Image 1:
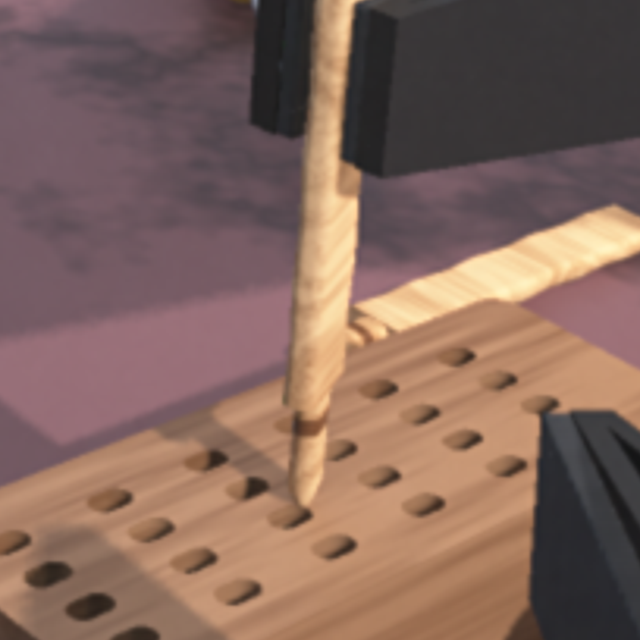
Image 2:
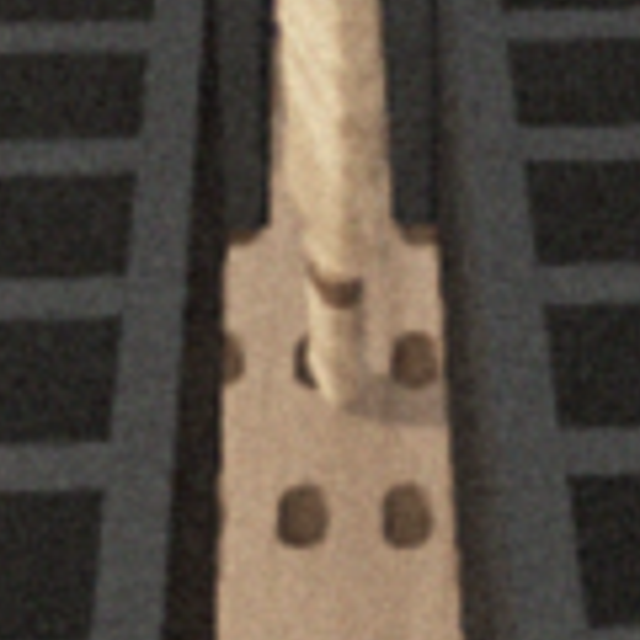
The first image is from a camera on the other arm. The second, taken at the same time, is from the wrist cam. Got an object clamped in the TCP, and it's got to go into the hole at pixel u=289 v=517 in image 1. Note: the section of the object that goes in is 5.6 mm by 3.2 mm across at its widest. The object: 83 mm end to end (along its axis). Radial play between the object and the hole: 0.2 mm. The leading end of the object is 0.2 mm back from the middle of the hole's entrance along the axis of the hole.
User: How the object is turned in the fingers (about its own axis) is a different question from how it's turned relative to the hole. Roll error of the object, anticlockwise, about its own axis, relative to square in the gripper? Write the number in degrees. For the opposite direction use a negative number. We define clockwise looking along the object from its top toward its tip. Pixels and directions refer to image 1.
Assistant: 20
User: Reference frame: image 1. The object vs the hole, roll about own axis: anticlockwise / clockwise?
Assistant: Anticlockwise
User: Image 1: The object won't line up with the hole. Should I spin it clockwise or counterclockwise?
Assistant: Spin it 24° clockwise.
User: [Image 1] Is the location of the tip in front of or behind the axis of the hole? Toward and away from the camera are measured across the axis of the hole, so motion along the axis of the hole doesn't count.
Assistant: Behind
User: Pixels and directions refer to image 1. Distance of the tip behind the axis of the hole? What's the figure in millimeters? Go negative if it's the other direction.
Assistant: 4.1
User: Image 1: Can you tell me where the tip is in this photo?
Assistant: [303, 498]
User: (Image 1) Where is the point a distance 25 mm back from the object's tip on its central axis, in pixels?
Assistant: [319, 311]
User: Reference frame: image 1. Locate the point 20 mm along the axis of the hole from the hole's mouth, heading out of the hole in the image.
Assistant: [312, 368]
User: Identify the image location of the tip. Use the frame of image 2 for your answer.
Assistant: [338, 394]
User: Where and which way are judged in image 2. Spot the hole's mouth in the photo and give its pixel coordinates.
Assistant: [318, 359]
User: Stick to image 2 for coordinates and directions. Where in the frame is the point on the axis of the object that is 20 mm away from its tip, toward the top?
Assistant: [333, 169]
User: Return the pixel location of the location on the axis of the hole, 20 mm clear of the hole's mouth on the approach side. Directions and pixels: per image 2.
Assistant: [303, 142]
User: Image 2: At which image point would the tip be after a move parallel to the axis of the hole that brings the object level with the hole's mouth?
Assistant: [338, 397]
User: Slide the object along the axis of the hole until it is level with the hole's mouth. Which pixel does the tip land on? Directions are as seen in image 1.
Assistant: [302, 499]
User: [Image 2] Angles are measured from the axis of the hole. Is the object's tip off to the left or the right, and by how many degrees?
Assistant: The left, 2°
